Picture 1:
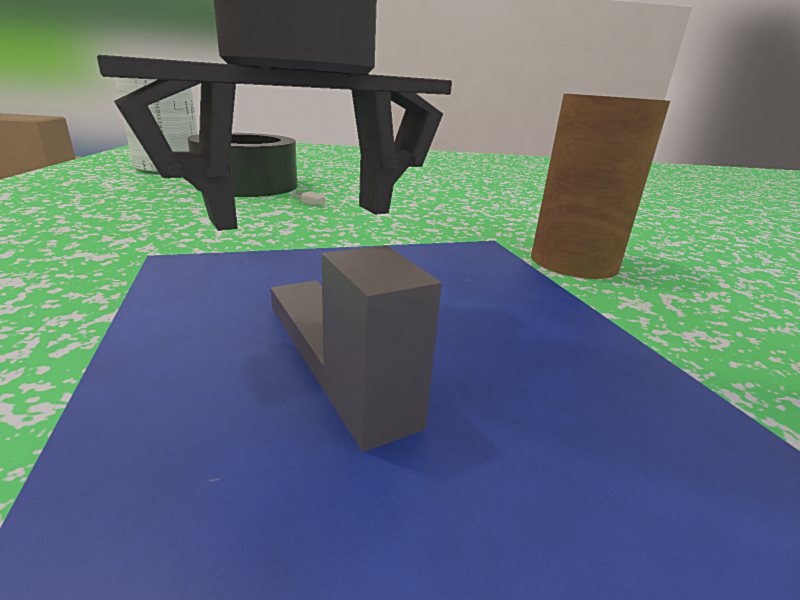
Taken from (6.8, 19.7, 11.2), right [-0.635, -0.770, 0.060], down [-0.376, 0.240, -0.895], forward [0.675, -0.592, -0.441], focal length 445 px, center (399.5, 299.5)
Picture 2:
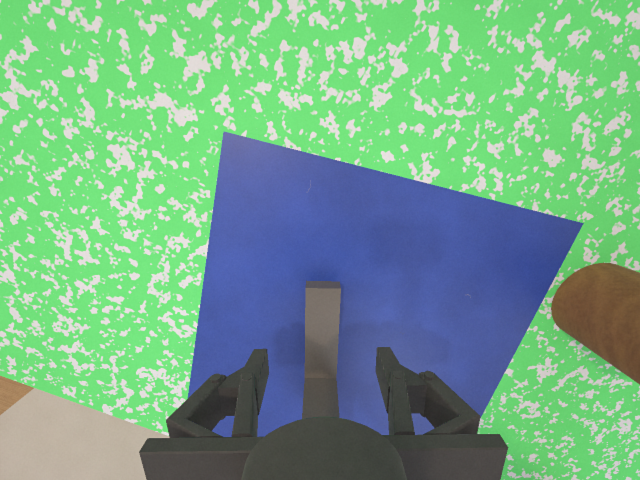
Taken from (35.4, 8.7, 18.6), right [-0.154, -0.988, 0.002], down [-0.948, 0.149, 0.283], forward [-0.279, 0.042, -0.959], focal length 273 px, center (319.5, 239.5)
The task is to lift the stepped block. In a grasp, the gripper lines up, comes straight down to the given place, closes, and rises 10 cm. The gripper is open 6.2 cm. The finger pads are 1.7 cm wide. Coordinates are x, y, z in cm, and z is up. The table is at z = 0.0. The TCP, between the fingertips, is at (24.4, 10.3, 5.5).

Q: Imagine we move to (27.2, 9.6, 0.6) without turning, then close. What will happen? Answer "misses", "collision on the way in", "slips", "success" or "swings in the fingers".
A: success

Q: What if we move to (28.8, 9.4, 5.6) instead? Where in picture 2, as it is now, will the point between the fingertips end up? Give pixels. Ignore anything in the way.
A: (327, 289)

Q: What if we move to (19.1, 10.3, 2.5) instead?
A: (332, 390)

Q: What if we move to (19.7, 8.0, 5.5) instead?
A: (370, 417)

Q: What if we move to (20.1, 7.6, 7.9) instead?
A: (385, 450)
